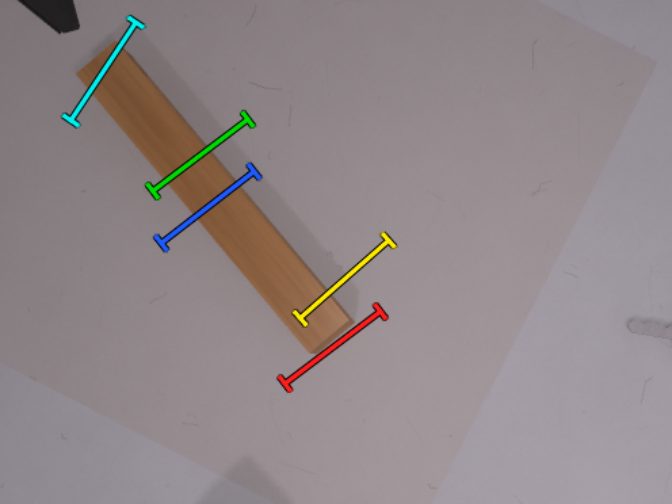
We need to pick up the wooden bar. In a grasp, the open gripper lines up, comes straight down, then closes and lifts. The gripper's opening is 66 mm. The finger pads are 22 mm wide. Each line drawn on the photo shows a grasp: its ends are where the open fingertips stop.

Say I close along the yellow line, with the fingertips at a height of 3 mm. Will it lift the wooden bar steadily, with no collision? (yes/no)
no
